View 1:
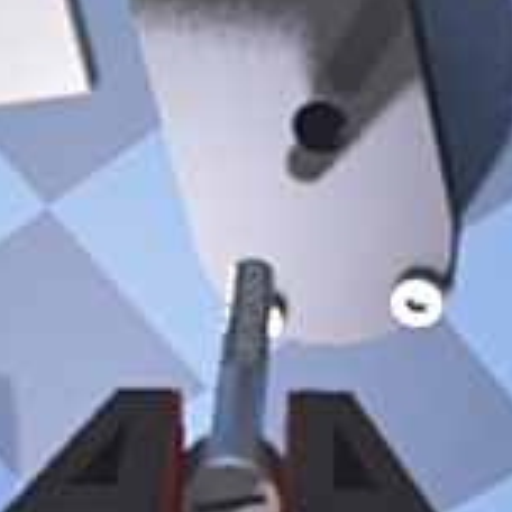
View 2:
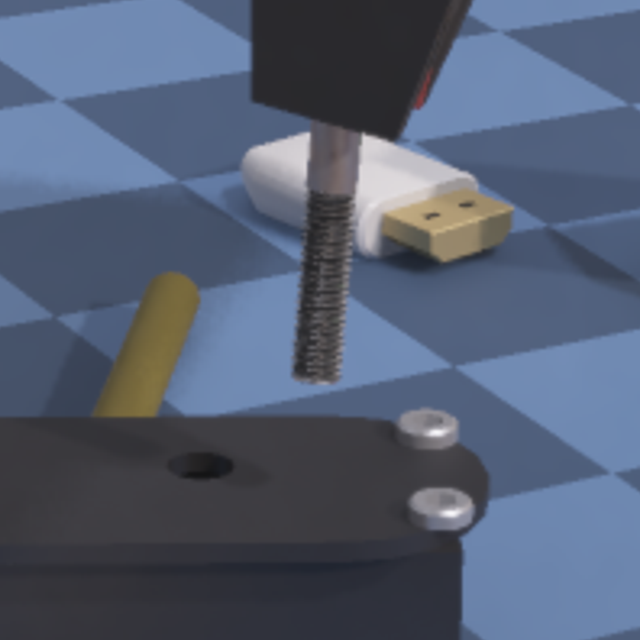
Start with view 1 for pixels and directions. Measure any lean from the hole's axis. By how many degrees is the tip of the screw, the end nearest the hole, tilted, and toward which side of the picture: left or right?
8° to the left
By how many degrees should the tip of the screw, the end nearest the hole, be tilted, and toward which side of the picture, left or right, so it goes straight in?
8° to the right
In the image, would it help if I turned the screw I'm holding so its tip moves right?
Yes
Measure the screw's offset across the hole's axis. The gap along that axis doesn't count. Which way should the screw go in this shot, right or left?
It should go right.
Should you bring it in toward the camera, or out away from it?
In toward the camera
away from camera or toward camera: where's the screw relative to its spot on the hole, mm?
away from camera, 13 mm
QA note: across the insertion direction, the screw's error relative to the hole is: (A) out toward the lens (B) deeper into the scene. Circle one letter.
B
